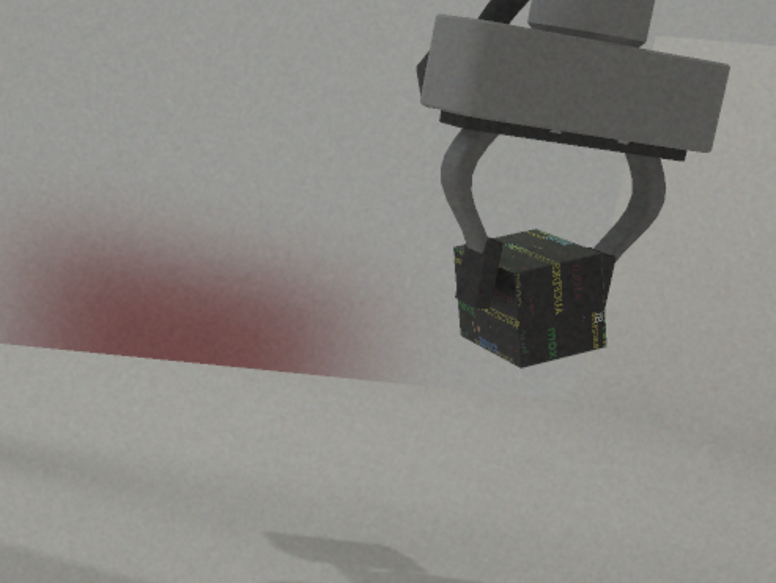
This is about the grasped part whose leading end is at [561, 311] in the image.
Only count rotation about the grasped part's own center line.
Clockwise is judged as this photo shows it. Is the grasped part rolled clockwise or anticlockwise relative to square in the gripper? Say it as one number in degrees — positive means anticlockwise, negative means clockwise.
18
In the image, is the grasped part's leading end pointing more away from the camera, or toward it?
Toward
